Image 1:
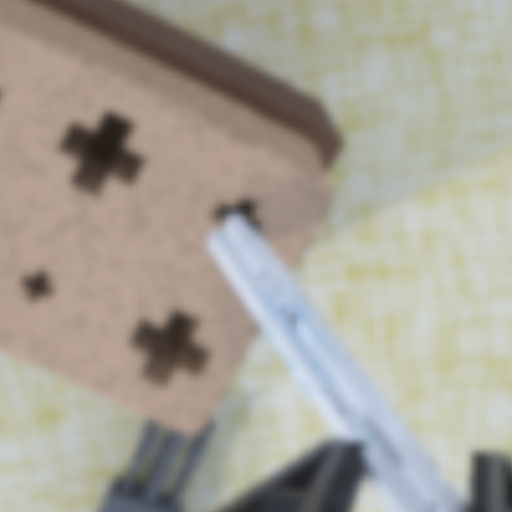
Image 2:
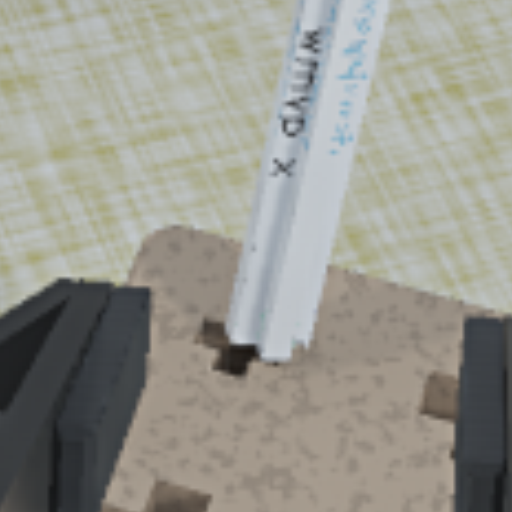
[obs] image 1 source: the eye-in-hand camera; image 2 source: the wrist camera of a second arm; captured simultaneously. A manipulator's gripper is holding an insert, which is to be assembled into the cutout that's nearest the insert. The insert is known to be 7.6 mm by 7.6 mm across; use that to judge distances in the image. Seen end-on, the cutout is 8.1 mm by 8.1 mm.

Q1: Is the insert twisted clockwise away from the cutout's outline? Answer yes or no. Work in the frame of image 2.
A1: No
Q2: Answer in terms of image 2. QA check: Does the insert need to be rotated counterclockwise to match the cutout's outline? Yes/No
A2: No
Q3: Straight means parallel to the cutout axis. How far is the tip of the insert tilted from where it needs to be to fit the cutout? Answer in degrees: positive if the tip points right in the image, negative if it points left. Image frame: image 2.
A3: -5°
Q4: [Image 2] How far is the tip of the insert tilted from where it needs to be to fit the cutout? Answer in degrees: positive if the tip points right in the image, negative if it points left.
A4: -5°
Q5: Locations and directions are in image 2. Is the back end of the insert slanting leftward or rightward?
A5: It slants rightward.
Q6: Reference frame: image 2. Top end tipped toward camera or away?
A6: away
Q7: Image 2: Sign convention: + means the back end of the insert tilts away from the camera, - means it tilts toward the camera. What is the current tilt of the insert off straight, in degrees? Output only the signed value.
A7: +19
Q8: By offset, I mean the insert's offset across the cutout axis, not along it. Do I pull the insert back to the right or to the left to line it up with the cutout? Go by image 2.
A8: left
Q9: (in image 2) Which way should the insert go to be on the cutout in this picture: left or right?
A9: left
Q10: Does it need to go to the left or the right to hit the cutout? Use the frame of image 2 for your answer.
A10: left
